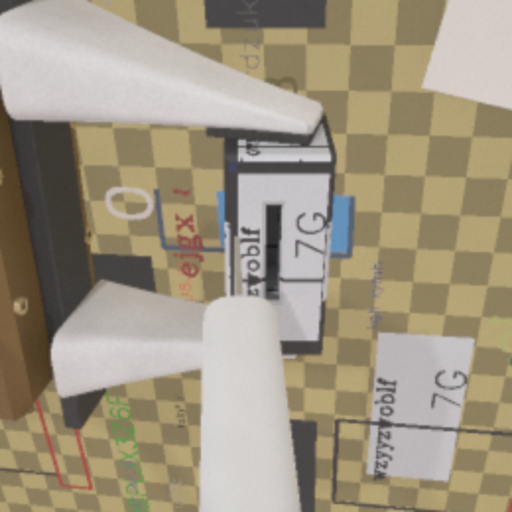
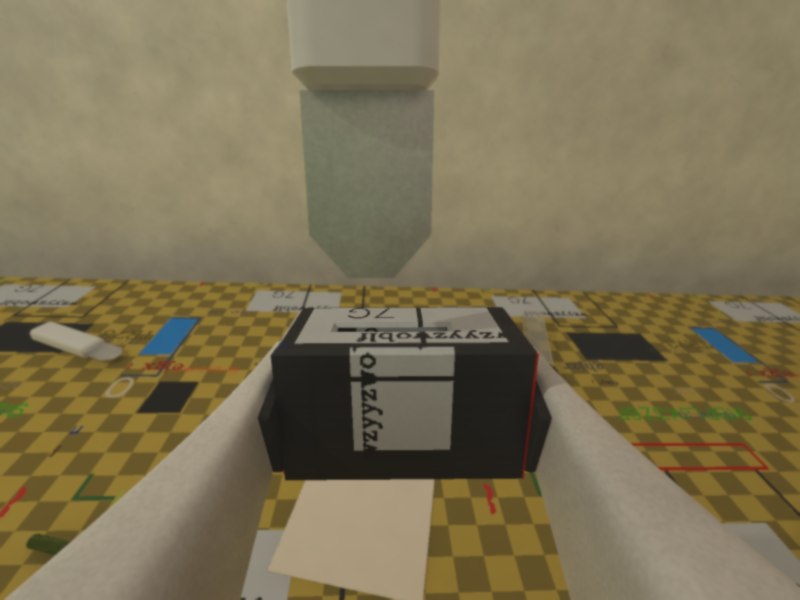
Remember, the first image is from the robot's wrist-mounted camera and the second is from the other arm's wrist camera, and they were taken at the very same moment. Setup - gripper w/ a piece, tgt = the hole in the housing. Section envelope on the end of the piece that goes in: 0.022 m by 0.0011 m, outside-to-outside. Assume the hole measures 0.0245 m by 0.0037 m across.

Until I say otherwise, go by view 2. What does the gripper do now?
Move the piece 4 mm right and 8 mm away from the camera. Then push it straight in.
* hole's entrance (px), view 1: (273, 256)
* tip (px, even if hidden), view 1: (236, 268)
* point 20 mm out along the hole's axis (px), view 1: (275, 297)
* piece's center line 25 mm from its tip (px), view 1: (239, 327)
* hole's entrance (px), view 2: (392, 326)
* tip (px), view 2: (371, 277)
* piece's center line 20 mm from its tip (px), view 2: (368, 164)
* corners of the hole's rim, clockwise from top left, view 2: (337, 323), (447, 323), (449, 329), (335, 330)
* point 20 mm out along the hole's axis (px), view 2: (391, 235)
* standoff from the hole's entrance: 14 mm
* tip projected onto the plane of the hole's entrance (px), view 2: (373, 343)
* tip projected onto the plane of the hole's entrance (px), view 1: (236, 241)
